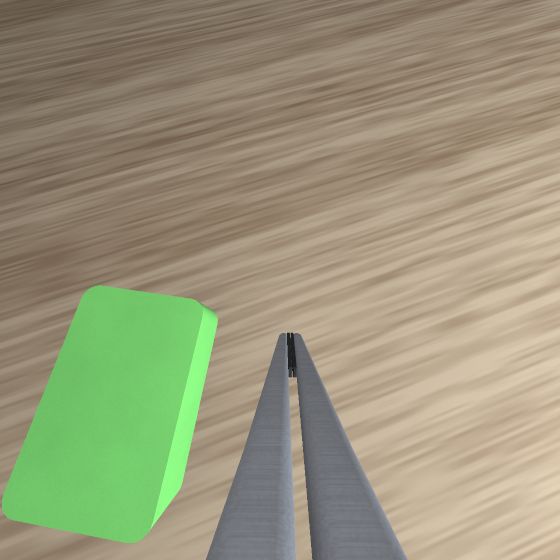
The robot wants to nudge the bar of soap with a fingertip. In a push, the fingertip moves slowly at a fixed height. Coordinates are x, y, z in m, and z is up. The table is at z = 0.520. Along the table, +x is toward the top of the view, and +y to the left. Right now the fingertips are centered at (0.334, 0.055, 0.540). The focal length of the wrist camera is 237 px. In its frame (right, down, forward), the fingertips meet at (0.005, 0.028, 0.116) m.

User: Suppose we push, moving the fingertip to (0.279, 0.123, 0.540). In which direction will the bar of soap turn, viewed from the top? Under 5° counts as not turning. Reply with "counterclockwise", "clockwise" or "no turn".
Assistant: clockwise
